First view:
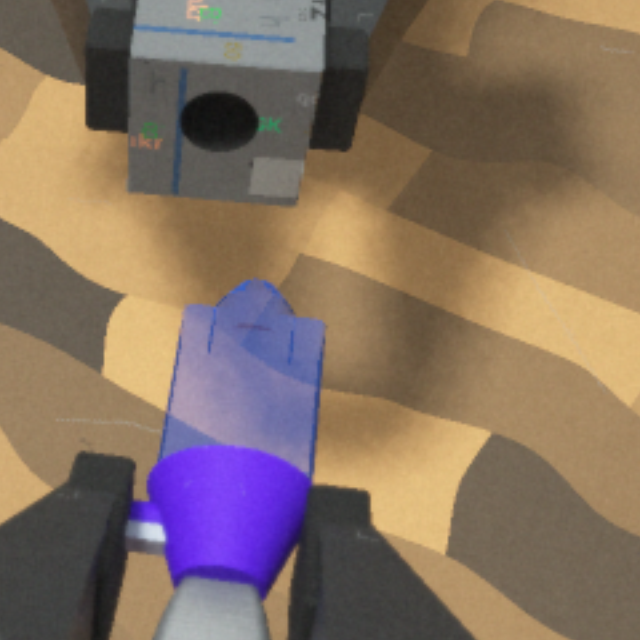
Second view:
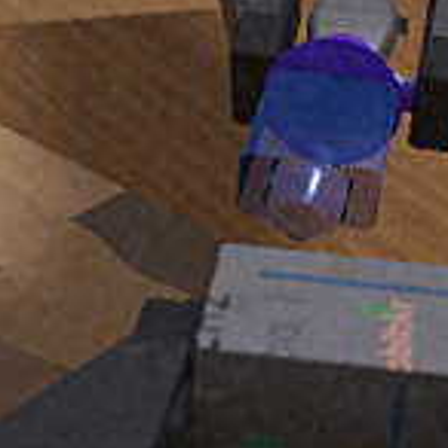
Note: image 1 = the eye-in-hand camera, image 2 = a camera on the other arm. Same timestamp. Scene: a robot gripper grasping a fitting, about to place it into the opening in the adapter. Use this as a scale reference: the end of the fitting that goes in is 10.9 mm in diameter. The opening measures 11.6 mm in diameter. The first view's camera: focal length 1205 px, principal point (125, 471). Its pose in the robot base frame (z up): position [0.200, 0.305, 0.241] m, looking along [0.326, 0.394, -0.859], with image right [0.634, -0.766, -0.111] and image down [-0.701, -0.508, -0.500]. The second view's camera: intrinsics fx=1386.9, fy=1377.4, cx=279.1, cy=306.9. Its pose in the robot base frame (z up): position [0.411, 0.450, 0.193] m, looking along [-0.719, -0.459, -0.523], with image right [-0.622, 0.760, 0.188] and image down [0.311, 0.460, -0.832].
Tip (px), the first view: (257, 294)
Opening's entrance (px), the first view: (219, 122)
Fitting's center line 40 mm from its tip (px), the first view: (224, 548)
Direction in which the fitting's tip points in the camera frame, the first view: [0.15, -0.82, 0.55]
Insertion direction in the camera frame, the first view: [0.10, -0.85, 0.51]
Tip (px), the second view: (299, 221)
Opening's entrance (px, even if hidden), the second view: (344, 342)
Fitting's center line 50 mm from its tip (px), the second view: (345, 53)
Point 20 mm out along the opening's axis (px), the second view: (354, 249)
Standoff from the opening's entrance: 29.4 mm
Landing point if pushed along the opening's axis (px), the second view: (276, 351)
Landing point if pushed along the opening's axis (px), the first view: (266, 137)

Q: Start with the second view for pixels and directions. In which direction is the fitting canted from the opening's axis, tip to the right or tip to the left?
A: Left

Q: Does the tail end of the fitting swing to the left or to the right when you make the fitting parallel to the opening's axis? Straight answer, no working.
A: Left

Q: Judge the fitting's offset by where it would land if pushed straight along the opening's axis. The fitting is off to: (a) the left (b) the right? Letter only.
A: a

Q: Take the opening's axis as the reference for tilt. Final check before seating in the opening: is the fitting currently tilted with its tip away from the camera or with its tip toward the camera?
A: It is tilted with its tip 3° away from the camera.

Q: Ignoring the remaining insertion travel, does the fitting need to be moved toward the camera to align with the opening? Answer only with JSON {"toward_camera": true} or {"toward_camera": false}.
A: {"toward_camera": true}

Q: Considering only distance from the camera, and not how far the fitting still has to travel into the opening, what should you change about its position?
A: Move it closer to the camera

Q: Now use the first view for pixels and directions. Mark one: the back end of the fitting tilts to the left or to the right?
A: left
